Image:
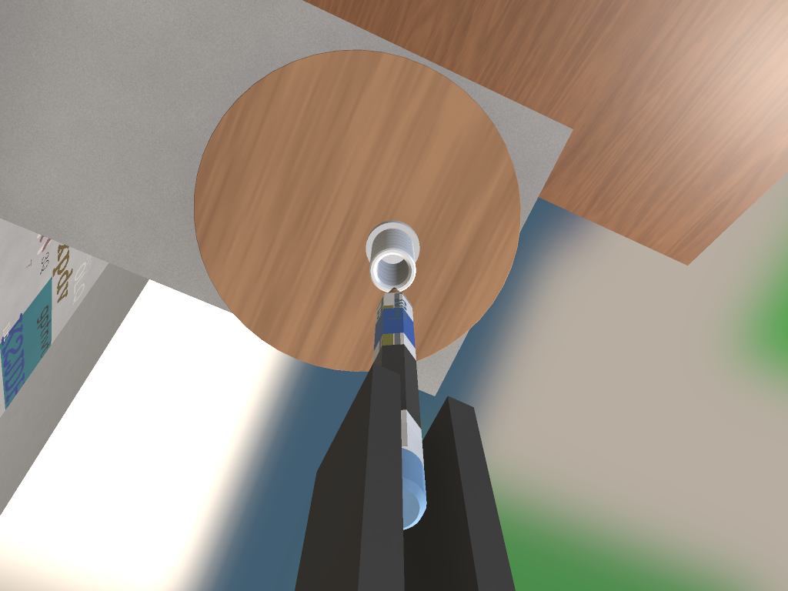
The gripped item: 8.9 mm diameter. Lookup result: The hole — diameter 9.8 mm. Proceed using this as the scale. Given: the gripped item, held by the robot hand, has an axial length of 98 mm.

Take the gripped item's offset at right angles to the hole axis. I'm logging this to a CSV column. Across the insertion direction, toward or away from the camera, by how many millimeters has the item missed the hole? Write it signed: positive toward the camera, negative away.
1

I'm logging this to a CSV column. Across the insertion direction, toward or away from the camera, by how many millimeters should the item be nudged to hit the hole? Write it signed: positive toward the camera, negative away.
-1
